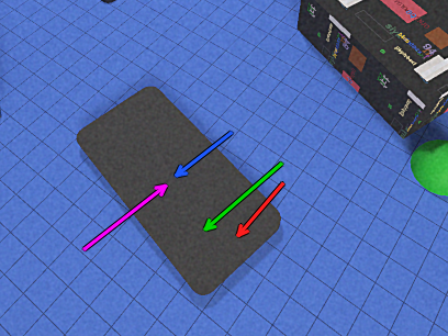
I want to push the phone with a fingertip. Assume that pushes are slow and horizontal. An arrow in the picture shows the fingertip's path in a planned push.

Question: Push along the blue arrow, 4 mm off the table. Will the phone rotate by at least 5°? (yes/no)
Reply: no
